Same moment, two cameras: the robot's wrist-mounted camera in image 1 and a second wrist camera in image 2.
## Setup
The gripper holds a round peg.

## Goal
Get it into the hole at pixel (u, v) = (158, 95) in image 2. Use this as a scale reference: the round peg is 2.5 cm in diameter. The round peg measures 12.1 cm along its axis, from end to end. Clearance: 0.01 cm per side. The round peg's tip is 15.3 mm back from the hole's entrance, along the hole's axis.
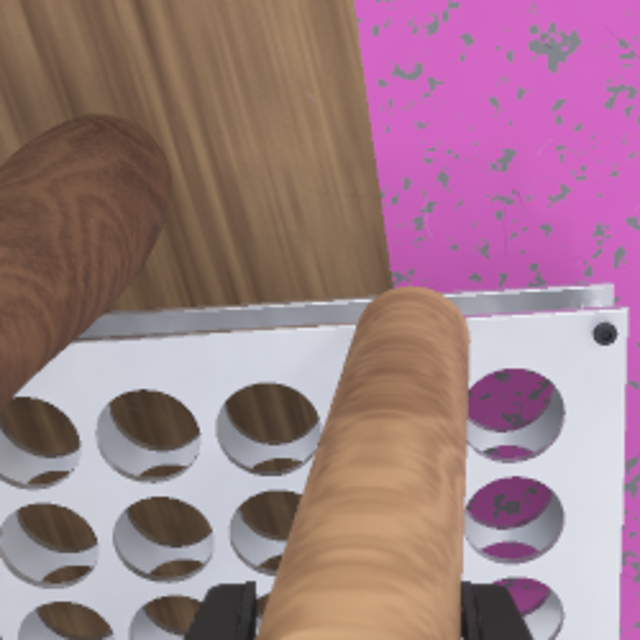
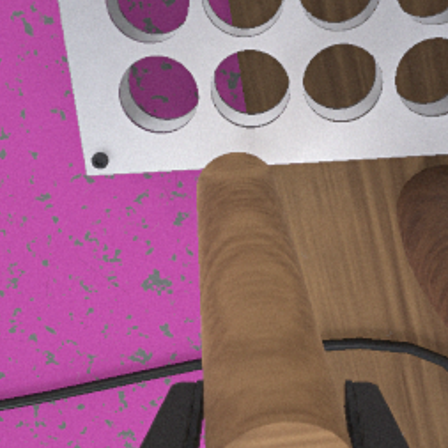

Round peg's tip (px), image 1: x=412, y=341
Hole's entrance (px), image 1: x=511, y=416
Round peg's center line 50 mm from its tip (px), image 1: x=394, y=443
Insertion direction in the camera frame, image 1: [0.00, -0.36, 0.93]
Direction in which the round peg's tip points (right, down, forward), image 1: [0.11, -0.32, 0.94]
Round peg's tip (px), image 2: x=236, y=189
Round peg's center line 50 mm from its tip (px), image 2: x=249, y=269
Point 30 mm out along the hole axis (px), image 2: x=143, y=121
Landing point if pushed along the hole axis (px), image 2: x=238, y=172
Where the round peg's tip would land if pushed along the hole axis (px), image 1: x=409, y=314
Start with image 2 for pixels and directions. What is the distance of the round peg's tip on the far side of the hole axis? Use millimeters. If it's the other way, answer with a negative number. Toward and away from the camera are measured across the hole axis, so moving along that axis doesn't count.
+16.7
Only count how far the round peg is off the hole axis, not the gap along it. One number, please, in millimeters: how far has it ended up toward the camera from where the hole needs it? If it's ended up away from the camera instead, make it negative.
-16.7 mm
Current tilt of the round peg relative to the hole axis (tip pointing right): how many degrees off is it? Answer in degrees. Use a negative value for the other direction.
-7
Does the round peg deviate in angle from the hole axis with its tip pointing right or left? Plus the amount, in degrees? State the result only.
Left, 7°
